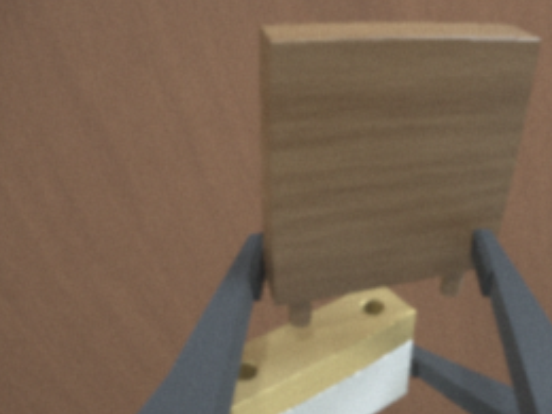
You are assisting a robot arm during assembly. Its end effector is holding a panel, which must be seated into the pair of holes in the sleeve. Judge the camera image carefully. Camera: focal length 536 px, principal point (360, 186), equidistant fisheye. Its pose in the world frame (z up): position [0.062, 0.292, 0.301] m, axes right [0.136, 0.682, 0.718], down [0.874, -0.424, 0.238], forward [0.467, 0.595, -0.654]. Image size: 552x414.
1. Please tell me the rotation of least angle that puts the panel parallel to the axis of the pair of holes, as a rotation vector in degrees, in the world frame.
[0, -2, 2]

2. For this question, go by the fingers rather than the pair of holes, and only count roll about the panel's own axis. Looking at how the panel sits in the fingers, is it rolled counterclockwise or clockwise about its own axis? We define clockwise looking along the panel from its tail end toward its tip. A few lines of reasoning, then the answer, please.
Across its tip, its midline runs from (289, 323) to (457, 290)
Square in the fingers, that would run from (286, 301) to (467, 309)
So it's rolled about 19° counterclockwise
Answer: counterclockwise

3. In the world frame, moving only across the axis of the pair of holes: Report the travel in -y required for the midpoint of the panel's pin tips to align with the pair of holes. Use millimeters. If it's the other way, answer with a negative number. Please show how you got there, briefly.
Move right ≈ -19.8 mm, along [0.15, 0.70, 0.70]
Move away from the camera ≈ -1.6 mm, along [-0.03, 0.71, -0.70]
y: -19.8 × 0.7 + -1.6 × 0.71 = -15.0 mm
Answer: 15.0

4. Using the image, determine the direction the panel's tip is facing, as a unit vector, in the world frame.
[0.98, -0.11, -0.17]

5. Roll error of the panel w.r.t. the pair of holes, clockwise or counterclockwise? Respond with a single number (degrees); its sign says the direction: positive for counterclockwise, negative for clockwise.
-19

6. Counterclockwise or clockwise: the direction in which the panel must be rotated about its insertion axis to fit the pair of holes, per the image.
counterclockwise

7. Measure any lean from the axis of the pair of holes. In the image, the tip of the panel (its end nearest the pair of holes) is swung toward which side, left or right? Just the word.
left

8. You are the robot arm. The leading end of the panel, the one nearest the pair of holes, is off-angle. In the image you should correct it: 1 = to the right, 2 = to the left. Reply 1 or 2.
1

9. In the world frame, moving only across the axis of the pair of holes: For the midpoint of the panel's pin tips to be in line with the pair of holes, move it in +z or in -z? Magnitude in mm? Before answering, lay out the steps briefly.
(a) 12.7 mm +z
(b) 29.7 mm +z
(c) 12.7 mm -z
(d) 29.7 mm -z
Move right ≈ -19.8 mm, along [0.15, 0.70, 0.70]
Move away from the camera ≈ -1.6 mm, along [-0.03, 0.71, -0.70]
z: -19.8 × 0.7 + -1.6 × -0.7 = -12.7 mm
Answer: c

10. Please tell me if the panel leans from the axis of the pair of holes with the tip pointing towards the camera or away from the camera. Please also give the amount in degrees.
0°
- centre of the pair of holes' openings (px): (312, 337)
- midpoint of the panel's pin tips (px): (378, 306)
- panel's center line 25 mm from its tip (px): (386, 238)
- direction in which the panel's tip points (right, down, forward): [-0.07, 0.86, 0.50]
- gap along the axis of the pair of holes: 11.6 mm
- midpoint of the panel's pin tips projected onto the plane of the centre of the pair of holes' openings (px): (376, 334)
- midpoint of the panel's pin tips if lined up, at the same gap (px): (310, 310)
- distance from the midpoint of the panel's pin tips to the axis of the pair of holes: 19.8 mm
